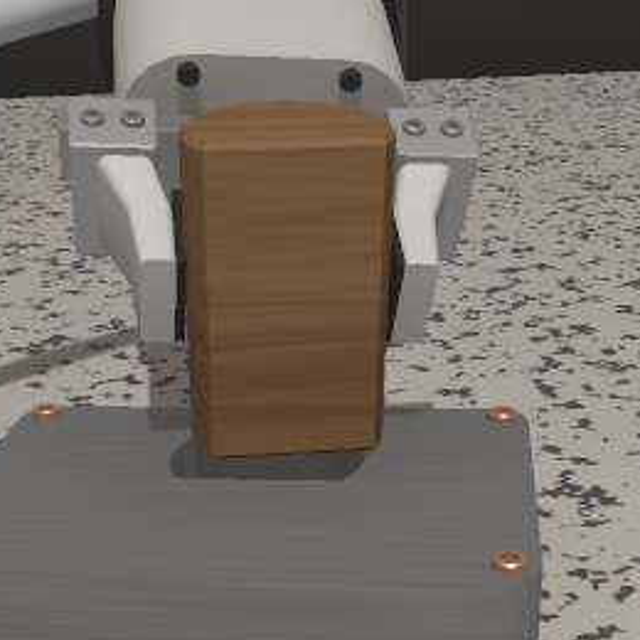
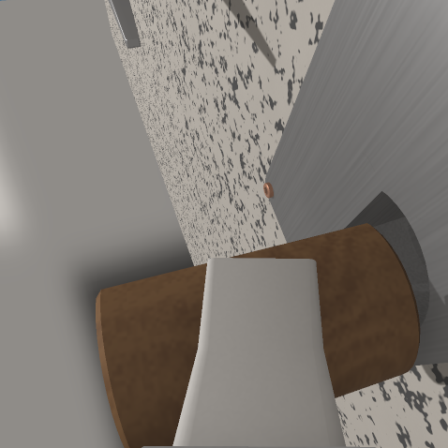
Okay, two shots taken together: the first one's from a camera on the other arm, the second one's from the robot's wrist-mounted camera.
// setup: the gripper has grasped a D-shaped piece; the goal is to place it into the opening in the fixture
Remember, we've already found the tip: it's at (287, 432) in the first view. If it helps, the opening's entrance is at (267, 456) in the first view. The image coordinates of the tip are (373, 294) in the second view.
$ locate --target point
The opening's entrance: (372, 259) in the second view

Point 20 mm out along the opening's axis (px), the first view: (262, 361)
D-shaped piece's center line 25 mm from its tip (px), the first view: (287, 317)
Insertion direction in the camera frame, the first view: [0.04, 0.87, 0.49]
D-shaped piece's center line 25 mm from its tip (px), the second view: (279, 321)
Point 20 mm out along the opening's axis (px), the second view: (301, 284)
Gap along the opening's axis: 2.0 mm
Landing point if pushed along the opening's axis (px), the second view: (380, 291)
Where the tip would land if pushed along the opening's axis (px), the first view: (287, 441)
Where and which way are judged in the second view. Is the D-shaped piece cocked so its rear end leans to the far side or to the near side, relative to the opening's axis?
Far side
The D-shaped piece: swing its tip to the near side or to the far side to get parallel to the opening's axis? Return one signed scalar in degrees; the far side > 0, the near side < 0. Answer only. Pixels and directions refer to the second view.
3
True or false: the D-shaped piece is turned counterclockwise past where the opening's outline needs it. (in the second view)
True
